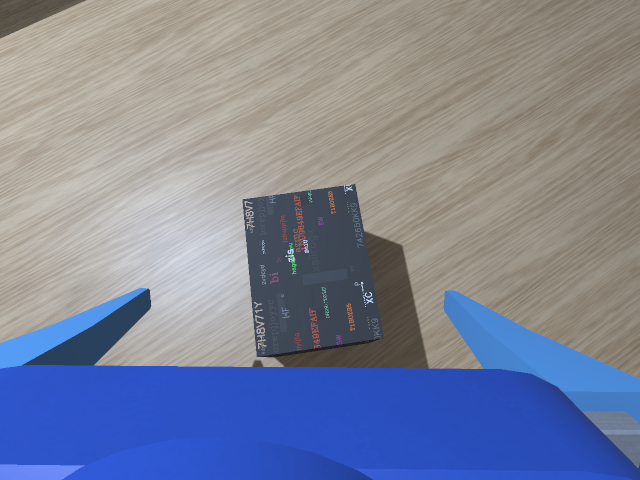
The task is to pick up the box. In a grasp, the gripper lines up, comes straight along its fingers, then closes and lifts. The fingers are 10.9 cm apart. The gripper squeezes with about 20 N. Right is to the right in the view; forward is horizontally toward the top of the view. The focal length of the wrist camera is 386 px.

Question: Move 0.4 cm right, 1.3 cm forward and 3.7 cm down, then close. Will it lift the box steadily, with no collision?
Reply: Yes
